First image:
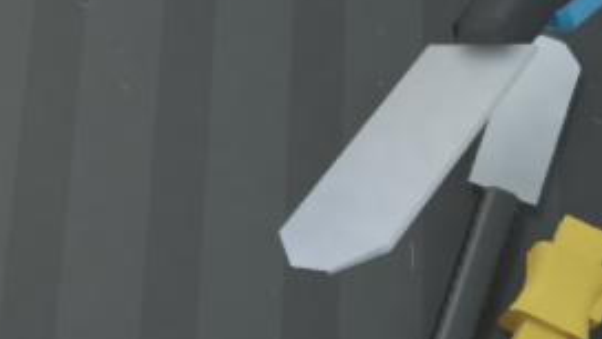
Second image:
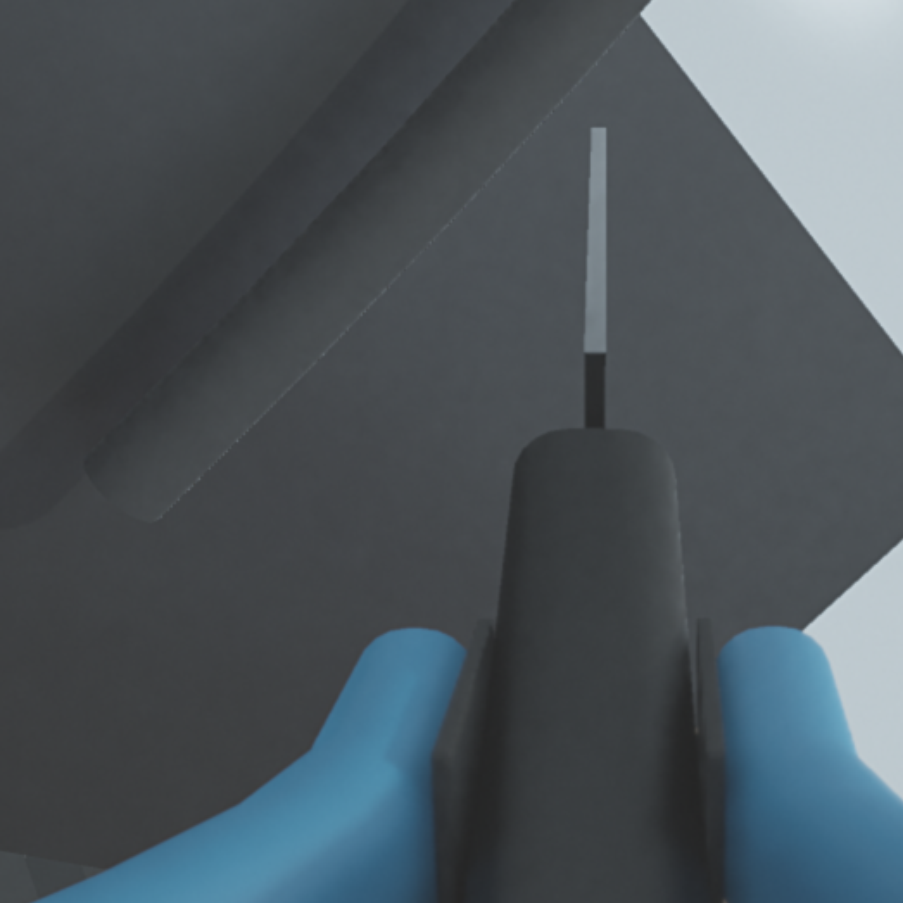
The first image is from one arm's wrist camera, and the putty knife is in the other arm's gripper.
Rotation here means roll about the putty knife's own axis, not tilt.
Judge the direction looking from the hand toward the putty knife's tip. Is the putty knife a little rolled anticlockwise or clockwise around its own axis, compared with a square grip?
Clockwise
